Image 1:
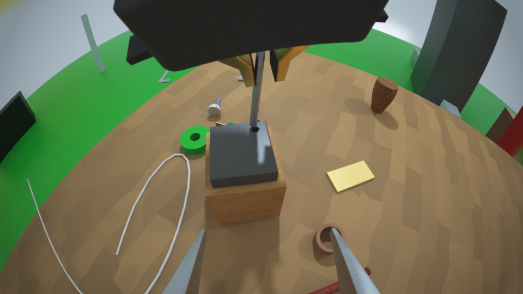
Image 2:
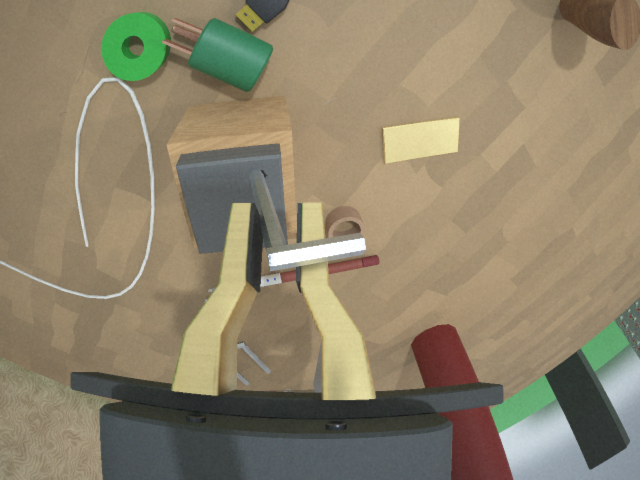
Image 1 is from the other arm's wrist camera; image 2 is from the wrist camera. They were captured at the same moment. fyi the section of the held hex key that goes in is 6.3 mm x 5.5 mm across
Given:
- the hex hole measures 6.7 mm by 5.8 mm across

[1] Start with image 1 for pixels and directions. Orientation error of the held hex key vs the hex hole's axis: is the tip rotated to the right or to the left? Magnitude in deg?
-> Left, 5.6 degrees
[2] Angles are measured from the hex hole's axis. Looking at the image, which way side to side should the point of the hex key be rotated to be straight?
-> Right
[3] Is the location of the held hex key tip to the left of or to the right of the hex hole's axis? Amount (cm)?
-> Left, 0.1 cm
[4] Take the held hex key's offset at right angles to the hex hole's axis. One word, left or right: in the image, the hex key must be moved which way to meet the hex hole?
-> right
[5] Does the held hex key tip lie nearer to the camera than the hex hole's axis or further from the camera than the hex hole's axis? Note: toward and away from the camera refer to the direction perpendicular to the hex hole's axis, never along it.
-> Further
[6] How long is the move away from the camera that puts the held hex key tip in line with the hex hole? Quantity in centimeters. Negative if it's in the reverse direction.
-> -0.2
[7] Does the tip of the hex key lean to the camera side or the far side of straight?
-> It leans to the camera side, by 9.5°.
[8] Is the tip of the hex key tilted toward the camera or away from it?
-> toward
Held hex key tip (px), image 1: [253, 125]
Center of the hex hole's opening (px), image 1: [255, 129]
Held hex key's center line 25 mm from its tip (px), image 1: [256, 97]
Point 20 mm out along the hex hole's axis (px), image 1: [254, 110]
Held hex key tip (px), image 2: [256, 175]
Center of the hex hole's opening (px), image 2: [259, 177]
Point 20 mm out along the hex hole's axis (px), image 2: [259, 201]
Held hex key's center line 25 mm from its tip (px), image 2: [262, 197]
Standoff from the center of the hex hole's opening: 0.2 cm
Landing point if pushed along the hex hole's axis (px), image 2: [256, 172]
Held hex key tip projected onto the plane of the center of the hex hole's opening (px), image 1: [253, 127]
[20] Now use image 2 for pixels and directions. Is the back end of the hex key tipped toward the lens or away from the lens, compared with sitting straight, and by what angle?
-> Toward the lens, 9.5°
